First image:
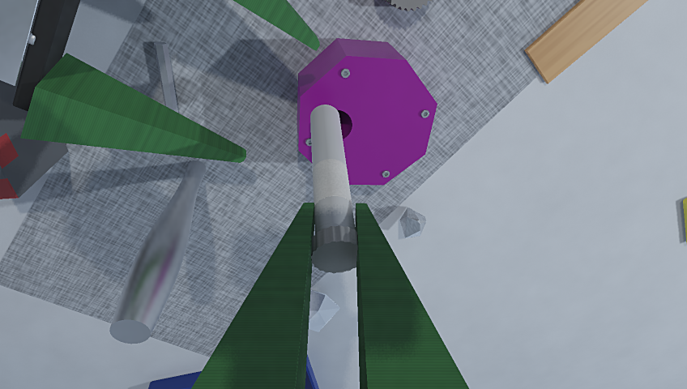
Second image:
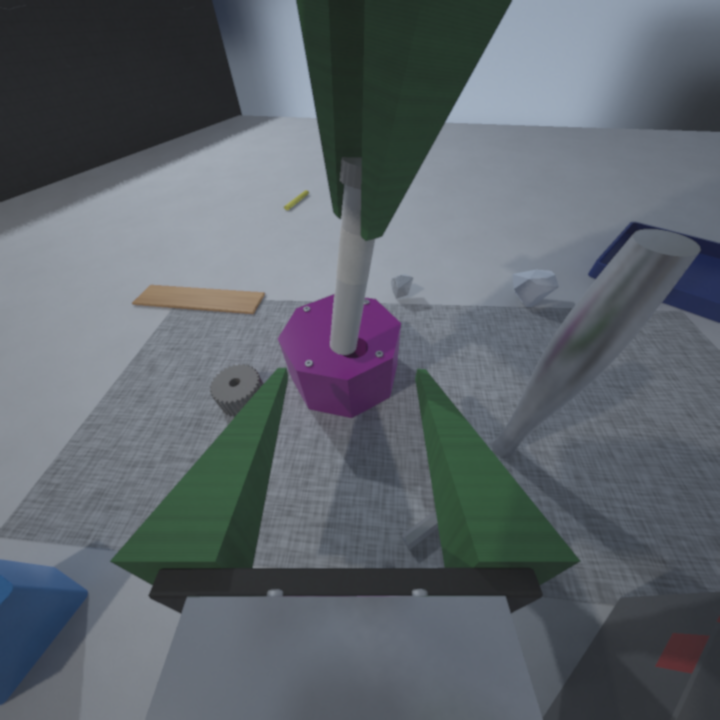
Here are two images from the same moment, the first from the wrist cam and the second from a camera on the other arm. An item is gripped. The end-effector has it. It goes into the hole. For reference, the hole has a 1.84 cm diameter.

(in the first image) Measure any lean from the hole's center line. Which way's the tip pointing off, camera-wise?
Toward the camera.
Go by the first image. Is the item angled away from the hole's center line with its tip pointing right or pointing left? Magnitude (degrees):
4° right
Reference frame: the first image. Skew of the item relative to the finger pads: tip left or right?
left
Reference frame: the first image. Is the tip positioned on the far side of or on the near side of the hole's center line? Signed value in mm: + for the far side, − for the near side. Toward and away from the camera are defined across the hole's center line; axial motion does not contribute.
-12
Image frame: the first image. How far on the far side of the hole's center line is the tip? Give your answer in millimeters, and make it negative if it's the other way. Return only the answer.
-12
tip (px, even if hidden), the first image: (324, 116)
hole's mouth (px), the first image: (335, 125)
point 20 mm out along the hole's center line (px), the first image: (340, 141)
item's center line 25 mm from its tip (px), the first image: (327, 146)
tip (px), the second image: (342, 346)
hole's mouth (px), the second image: (353, 347)
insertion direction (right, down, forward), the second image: [0.04, 0.65, 0.76]
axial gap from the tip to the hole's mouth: 14 mm
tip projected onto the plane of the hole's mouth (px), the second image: (344, 362)
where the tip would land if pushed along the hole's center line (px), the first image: (322, 106)
